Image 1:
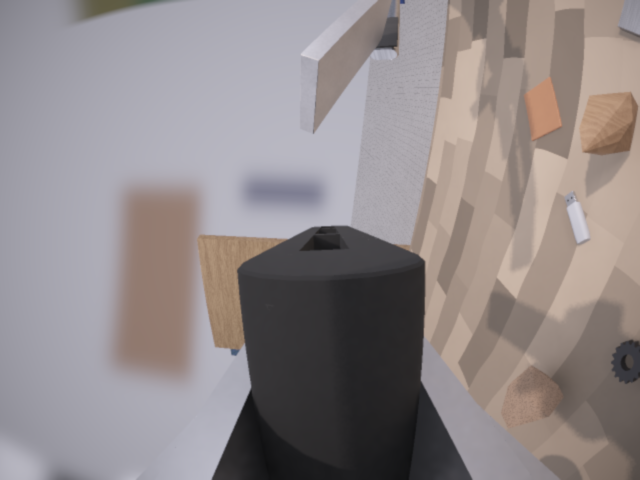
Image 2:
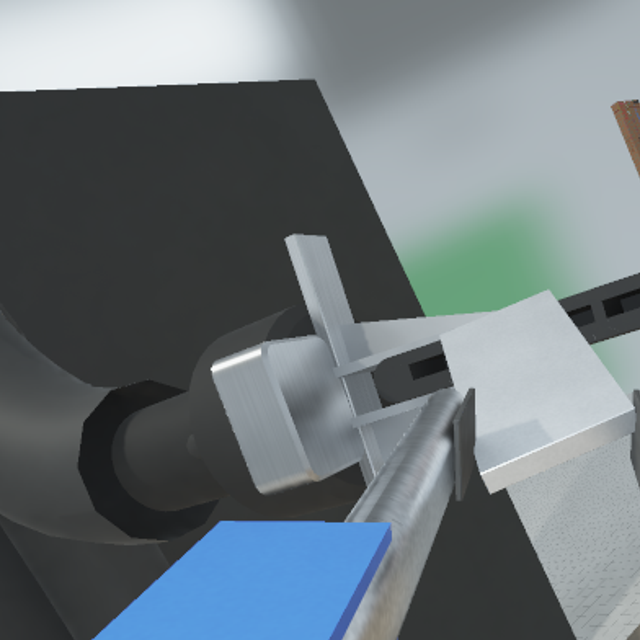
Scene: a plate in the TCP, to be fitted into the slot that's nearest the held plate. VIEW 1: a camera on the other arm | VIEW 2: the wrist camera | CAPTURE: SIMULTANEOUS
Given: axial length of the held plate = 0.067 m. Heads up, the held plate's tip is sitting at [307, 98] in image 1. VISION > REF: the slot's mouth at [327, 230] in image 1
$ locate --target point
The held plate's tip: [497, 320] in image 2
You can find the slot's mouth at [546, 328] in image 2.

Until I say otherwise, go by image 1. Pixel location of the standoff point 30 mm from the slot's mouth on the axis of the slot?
[322, 125]

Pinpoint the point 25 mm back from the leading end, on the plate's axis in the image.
[342, 56]

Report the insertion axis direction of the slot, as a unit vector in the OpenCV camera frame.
[0.04, 1.00, 0.08]

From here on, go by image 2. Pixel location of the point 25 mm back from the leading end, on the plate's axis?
[516, 359]

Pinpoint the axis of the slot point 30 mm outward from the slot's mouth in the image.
[513, 333]

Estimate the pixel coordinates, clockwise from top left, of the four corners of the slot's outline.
[499, 334], [590, 304], [595, 321], [505, 350]

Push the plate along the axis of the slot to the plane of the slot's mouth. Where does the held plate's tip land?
[543, 316]

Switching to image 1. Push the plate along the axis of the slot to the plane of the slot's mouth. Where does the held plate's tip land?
[313, 231]

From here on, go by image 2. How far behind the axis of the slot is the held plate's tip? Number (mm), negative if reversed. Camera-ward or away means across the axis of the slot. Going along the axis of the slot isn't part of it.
0.7

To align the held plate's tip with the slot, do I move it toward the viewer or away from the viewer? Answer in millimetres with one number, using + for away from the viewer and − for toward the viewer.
-0.7

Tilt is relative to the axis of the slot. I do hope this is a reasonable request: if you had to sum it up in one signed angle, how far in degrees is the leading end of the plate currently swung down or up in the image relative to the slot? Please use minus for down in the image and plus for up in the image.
+23°

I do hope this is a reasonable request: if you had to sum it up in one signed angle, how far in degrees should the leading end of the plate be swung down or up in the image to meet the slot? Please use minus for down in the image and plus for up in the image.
-23°

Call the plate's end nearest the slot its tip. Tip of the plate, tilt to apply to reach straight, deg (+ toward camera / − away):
30°

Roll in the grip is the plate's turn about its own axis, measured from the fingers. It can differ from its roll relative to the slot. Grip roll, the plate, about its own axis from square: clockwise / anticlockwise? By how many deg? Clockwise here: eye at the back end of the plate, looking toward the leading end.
Anticlockwise, 19°

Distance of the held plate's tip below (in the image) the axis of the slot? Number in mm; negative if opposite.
-3.8

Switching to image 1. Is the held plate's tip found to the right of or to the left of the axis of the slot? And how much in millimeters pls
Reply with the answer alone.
Left, 3.9 mm
